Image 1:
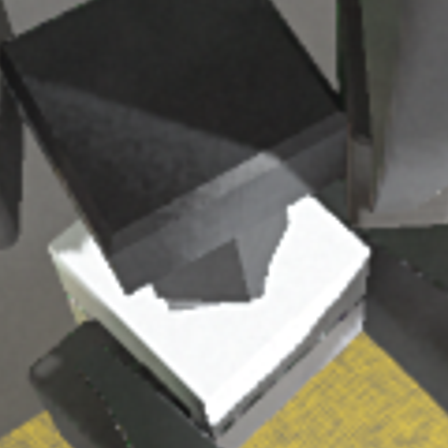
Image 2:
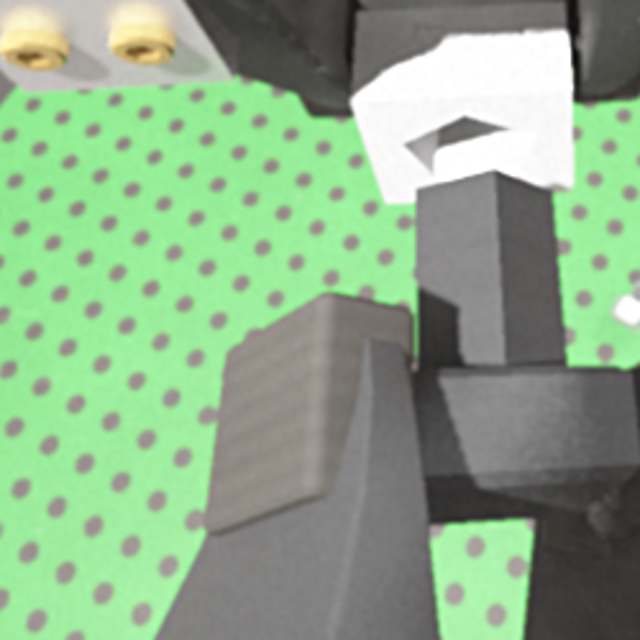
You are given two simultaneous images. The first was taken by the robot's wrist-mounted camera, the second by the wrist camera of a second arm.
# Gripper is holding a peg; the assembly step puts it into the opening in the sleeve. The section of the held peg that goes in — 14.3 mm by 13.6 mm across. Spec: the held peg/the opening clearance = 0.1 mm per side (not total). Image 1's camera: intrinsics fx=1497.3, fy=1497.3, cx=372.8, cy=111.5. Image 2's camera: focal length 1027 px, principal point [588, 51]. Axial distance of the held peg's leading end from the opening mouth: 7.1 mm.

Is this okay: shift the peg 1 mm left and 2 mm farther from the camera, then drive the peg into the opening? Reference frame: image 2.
Not yet. Tilt the peg's rear end 3° closer to the camera, pivoting on its tip. Roll it 14° counterclockwise, as seen from its rear end. Then make that move, and guide it straight in.
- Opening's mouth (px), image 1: [209, 247]
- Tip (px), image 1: [211, 241]
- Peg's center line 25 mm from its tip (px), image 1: [176, 108]
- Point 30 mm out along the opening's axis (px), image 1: [187, 97]
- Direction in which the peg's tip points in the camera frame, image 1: [0.02, 0.50, 0.87]
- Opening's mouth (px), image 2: [471, 150]
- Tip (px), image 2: [481, 198]
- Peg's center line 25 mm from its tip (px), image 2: [493, 451]
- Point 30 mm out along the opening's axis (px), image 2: [472, 432]
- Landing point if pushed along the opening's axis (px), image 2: [480, 139]
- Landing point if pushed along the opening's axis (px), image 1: [216, 270]
